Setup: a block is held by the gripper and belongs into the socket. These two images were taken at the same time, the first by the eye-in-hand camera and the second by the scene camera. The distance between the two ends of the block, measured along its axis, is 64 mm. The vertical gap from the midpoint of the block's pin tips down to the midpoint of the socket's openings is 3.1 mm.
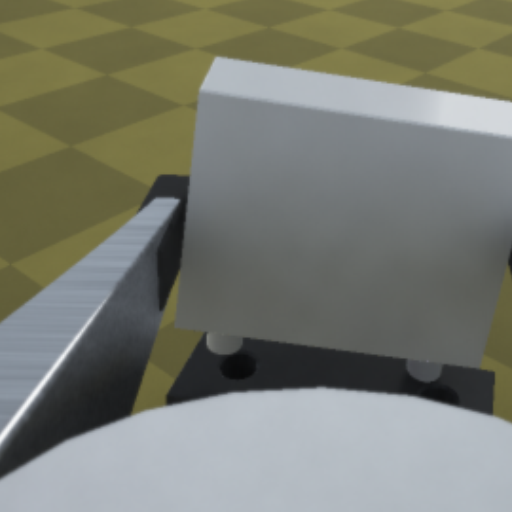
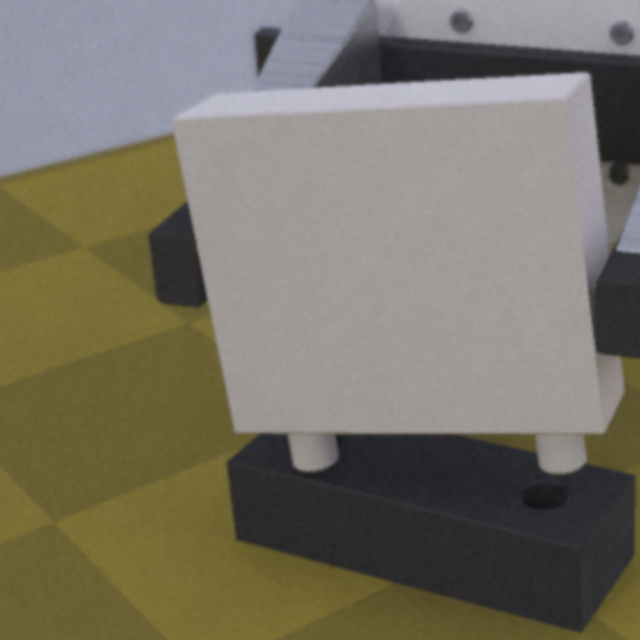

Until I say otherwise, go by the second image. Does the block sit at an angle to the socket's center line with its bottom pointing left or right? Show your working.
Bottom at (437, 463)
50 mm back along its center line: (392, 179)
If it were straight, that would be at (420, 187)
The difference has a component of 27.3 px left
At about 6.47 px/mm, that's 27.3 / 6.47 = 4.2 mm
Its back end leans asin(4.2 / 50) = 5° that way, so its bottom points right
Answer: Right
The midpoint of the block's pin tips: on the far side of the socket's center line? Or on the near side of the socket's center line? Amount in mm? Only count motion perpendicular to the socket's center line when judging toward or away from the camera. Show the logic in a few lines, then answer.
The second image: bottom at (437, 463), socket at (428, 466)
The first image: bottom at (324, 356), socket at (336, 381)
Let g be the gap along the axis, d the offset away from the second image's camera, and s the offset to the right in the second image
s ≈ 1.5 mm
In the second image it looks 0.3 mm out along the axis: 0.85 g + 0.53 d = 0.3
In the first image it looks 4.8 mm out along the axis: 0.76 g - 0.62 d - 0.21 s = 4.8
Solving: g = 3.1 mm, d = -4.4 mm
Answer: Near side, 4.4 mm
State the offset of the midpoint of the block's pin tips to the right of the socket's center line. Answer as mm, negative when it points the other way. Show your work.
Bottom at (437, 463), socket at (428, 466)
Gap along the axis ≈ 3.1 mm
Pushed straight in, it lands at (438, 479)
Its miss has a component of 8.9 px right
Scale that way ≈ 5.92 px/mm
Offset = 8.9 / 5.92 = 1.5 mm
Answer: +1.5
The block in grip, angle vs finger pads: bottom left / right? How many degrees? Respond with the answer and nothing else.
Right, 8 degrees
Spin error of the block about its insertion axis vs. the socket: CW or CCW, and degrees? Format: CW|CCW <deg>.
CCW 11
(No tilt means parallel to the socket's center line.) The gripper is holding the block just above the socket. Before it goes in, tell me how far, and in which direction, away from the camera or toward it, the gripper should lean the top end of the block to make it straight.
6 degrees, toward the camera
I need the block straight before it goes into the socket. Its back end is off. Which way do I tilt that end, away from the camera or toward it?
Toward the camera.
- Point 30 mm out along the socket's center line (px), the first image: (341, 258)
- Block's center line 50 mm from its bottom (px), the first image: (360, 157)
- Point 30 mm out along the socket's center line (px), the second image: (418, 310)
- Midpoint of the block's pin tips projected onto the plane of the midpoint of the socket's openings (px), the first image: (323, 369)
